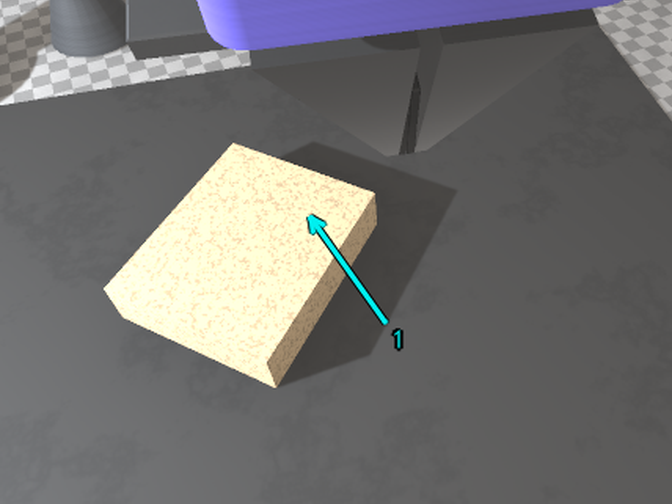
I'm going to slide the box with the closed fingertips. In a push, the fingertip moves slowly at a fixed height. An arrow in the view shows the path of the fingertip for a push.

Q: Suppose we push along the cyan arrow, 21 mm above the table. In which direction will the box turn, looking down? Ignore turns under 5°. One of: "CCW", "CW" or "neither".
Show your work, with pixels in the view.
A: The push goes from [385, 322] to [310, 218].
In the view, it goes mostly up.
The center of mass is at [252, 253]. Projected to the push's height, it's at [249, 244].
The push's line passes right of the center of mass.
Pushing up, right of the center of mass, turns it counterclockwise.
Answer: CCW
